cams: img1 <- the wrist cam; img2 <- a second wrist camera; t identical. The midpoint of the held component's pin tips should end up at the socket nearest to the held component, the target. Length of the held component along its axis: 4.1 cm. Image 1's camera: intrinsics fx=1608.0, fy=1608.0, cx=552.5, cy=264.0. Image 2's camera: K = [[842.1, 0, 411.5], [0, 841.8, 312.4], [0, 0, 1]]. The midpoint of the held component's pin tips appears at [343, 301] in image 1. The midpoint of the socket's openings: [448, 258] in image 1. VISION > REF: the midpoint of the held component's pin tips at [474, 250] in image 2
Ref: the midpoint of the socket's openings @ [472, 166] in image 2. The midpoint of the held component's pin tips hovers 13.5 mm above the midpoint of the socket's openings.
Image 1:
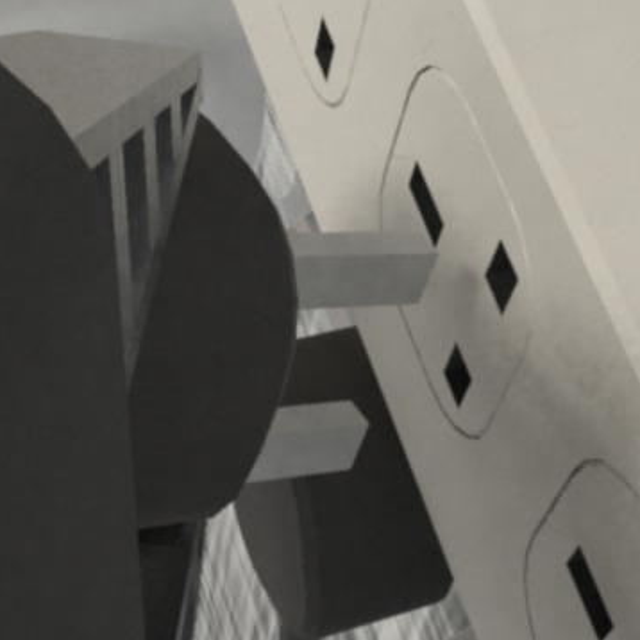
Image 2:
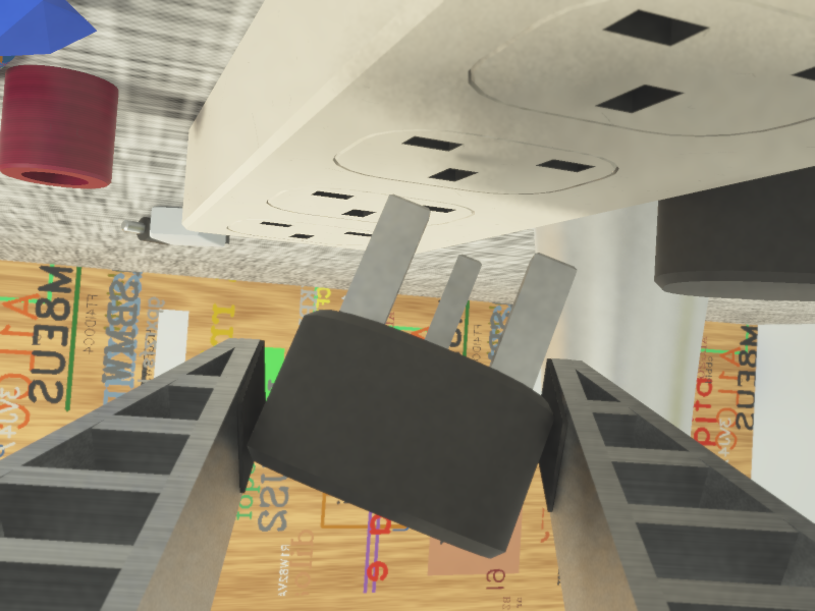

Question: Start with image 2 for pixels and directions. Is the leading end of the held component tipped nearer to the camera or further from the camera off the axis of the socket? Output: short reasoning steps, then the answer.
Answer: If it were straight, the held component would be seen about 83° from end-on
It's seen about 73° from end-on
Its rear end leans 83 - 73 = 10° nearer to the camera, so its leading end points further from the camera
=> further
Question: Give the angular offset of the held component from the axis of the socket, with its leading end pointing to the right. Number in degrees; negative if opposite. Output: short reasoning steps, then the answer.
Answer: Leading end at [474, 250]
30 mm back along its center line: [400, 433]
If it were straight, that would be at [462, 447]
The difference has a component of 61.1 px to the left
At about 6.72 px/mm, that's 61.1 / 6.72 = 9.1 mm
Its rear end leans asin(9.1 / 30) = 18° that way, so its leading end points to the right
=> 18
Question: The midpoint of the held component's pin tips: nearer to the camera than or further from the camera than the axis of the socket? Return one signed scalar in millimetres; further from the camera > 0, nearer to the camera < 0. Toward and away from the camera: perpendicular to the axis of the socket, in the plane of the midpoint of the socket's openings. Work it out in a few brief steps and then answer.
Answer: Image 2: leading end at [474, 250], socket at [472, 166]
Image 1: leading end at [343, 301], socket at [448, 258]
Let g be the gap along the axis, d the offset away from image 2's camera, and s the offset to the right in image 2
s ≈ 1.1 mm
In image 2 it looks 12.6 mm out along the axis: 0.98 g + 0.22 d = 12.6
In image 1 it looks 2.2 mm across the axis (down is positive): -0.59 d + 0.81 s = 2.2
Solving: g = 13.4 mm, d = -2.2 mm
=> -2.2
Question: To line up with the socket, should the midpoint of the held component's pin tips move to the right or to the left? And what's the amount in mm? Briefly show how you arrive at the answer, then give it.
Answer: Leading end at [474, 250], socket at [472, 166]
Gap along the axis ≈ 13.5 mm
Pushed straight in, it lands at [479, 164]
Its miss has a component of 6.9 px to the right
Scale that way ≈ 6.45 px/mm
Offset = 6.9 / 6.45 = 1.1 mm
=> 1.1 mm left
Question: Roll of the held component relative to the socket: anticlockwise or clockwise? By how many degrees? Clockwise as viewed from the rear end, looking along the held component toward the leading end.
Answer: 21° anticlockwise
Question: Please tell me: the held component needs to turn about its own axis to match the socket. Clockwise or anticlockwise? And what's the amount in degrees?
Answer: 21° clockwise
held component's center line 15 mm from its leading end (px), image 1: [223, 306]
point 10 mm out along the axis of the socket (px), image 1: [365, 275]
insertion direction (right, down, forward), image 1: [0.89, -0.20, 0.41]
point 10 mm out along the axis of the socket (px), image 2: [468, 230]
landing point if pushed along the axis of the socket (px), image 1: [456, 276]
